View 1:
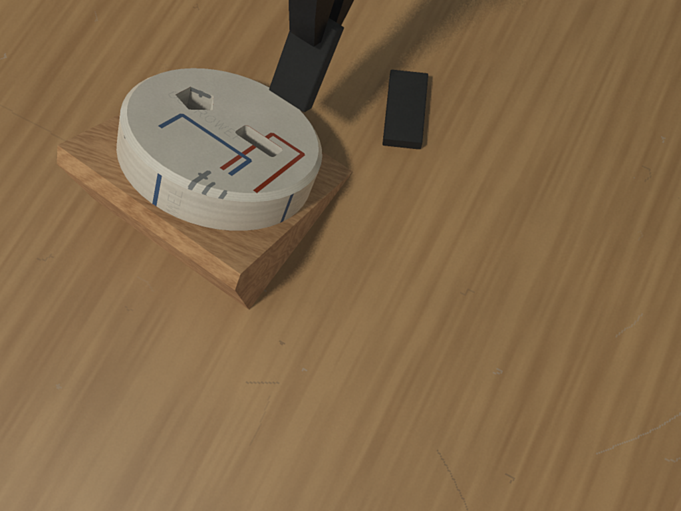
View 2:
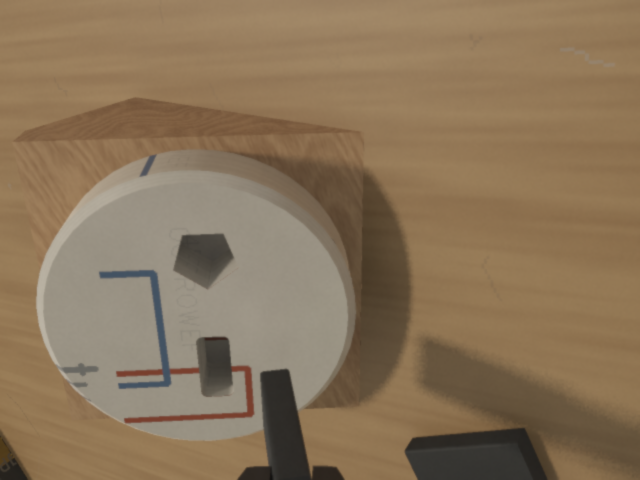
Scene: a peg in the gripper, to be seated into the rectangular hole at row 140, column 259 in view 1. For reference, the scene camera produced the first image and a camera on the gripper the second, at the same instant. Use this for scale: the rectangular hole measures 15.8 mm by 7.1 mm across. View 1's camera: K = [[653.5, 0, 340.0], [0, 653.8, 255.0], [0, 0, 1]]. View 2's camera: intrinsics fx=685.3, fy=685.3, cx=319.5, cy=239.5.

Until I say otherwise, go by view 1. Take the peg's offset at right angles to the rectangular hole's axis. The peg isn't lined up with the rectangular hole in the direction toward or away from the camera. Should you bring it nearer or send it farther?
Nearer
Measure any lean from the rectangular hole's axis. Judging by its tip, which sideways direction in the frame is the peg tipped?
Left
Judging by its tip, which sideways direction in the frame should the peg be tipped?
Right
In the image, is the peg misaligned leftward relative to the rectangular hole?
No
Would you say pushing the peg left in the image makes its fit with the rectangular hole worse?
No
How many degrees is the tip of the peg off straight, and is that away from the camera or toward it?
5°, toward the camera
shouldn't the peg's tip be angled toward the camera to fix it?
no
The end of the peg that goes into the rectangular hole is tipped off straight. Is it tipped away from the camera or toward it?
toward
